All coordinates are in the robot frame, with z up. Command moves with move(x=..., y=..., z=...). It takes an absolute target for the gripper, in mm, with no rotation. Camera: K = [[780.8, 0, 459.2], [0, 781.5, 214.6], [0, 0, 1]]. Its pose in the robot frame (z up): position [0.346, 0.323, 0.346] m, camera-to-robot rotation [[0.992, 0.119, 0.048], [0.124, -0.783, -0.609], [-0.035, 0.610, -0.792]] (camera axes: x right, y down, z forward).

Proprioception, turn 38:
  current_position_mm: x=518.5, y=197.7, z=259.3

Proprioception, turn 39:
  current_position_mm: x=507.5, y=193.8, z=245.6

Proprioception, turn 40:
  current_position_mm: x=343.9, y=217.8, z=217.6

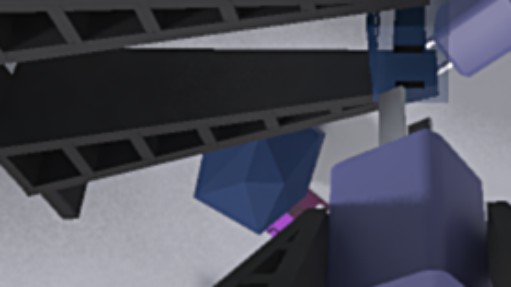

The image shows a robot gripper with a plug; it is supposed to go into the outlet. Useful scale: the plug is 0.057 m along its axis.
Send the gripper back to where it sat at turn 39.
move(x=507.5, y=193.8, z=245.6)
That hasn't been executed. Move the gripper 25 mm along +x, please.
move(x=368.9, y=217.8, z=217.6)
